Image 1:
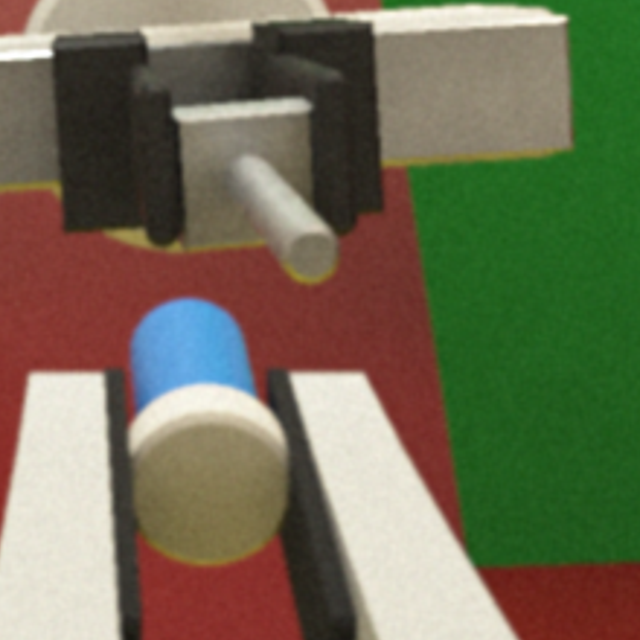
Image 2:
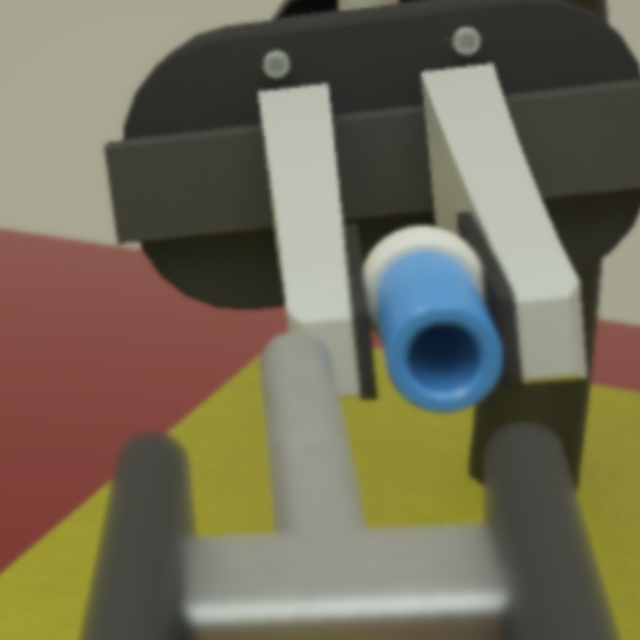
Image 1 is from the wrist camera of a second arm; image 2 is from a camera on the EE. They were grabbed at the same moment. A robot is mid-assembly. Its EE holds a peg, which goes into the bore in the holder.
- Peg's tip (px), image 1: [312, 255]
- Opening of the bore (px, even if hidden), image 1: [187, 351]
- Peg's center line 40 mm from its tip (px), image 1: [247, 179]
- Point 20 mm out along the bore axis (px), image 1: [174, 272]
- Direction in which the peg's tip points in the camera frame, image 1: [0.06, 0.15, -0.99]
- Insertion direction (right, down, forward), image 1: [0.00, 0.28, -0.96]
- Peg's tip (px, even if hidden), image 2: [295, 361]
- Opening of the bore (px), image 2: [444, 359]
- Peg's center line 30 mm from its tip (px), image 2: [324, 558]
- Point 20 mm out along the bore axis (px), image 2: [467, 437]
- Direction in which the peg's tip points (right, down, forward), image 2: [0.04, -0.32, 0.95]
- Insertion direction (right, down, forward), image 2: [0.12, -0.19, 0.97]
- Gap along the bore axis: 12.1 mm
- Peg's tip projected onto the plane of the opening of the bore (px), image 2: [297, 321]
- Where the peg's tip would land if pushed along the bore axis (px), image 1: [329, 301]
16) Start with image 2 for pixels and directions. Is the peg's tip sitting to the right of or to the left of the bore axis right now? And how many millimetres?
Left, 13.2 mm
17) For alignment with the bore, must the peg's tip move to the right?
Yes
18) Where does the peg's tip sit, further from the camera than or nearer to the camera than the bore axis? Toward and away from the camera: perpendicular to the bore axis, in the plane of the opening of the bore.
Nearer
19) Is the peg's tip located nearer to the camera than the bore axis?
Yes
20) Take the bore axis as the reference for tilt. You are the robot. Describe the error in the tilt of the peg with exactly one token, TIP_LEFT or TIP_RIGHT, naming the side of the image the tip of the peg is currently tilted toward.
TIP_LEFT
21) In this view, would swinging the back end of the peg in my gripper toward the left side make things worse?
No
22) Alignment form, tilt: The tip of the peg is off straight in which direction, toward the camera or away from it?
The tip is off straight by 8° toward the camera.
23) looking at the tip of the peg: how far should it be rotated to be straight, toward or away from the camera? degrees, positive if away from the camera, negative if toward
+8°
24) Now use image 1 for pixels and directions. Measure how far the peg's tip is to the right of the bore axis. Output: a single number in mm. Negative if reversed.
+14.2
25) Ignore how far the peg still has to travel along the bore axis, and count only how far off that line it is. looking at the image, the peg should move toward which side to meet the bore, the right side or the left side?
the left side
